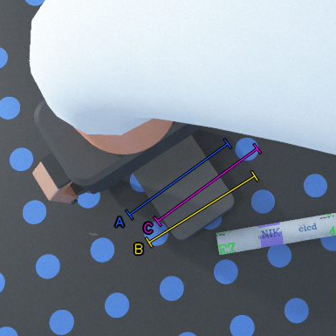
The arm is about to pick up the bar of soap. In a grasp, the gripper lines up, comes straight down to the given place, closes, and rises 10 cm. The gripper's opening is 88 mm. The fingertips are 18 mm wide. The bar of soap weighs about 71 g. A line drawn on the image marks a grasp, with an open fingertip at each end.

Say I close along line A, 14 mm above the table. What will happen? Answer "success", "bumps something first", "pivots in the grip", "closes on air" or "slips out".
success
